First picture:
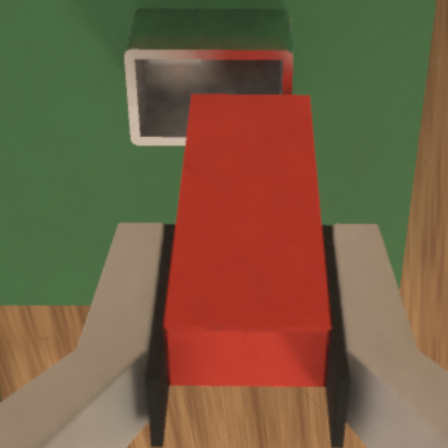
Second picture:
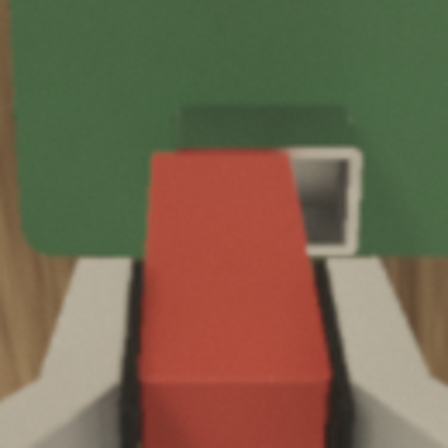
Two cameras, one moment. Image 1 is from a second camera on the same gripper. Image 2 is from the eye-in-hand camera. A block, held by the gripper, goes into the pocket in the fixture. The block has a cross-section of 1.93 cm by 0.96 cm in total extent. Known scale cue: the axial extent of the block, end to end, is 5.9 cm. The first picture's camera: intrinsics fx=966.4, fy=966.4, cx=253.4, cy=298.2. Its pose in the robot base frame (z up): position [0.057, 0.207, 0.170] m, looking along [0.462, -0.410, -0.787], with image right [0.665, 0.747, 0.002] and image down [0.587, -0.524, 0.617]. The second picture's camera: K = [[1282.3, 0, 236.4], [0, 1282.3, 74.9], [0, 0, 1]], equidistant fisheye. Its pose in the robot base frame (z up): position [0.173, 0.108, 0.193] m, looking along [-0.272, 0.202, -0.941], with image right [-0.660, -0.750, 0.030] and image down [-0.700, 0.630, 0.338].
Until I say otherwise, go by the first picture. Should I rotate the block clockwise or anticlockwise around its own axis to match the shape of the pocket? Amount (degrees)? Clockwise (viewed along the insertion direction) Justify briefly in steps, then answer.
Across its tip, its midline runs from (194, 119) to (306, 120)
Matched to the pocket, that would run from (194, 119) to (306, 120)
So it's rolled about 0°
Answer: 0°

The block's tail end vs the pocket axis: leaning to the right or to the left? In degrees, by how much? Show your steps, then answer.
Tip at (250, 119)
50 mm back along its center line: (247, 309)
If it were straight, that would be at (250, 307)
The difference has a component of 2.0 px to the left
At about 7.95 px/mm, that's 2.0 / 7.95 = 0.3 mm
Its tail end leans asin(0.3 / 50) = 0° that way
Answer: 0°

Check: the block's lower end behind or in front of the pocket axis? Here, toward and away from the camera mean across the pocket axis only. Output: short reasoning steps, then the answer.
The first picture: tip at (250, 119), pocket at (209, 99)
The second picture: tip at (220, 182), pocket at (266, 203)
Let g be the gap along the axis, d the offset away from the first picture's camera, and s the offset to the right in the first picture
s ≈ 6.8 mm
In the first picture it looks 2.7 mm out along the axis: 0.45 g + 0.89 d - 0.04 s = 2.7
In the second picture it looks -3.8 mm out along the axis: 0.43 g - 0.89 d - 0.15 s = -3.8
Solving: g = 0.2 mm, d = 3.2 mm
Answer: Behind
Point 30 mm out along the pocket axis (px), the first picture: (202, 197)
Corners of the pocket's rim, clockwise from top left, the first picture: (134, 58), (283, 59), (281, 137), (140, 137)
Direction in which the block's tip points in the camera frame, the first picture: [0.00, -0.62, 0.78]
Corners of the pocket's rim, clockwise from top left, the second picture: (184, 159), (350, 159), (345, 245), (184, 246)
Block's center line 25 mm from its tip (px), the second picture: (225, 263)
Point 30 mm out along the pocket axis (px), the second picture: (279, 307)
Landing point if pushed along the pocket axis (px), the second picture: (220, 181)
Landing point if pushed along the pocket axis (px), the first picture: (250, 118)

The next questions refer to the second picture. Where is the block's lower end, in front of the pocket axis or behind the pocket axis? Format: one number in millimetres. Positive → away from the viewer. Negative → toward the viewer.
-4.1

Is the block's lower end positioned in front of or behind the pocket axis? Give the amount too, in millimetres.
4.1 mm in front

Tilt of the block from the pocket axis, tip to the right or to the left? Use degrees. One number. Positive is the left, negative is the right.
0
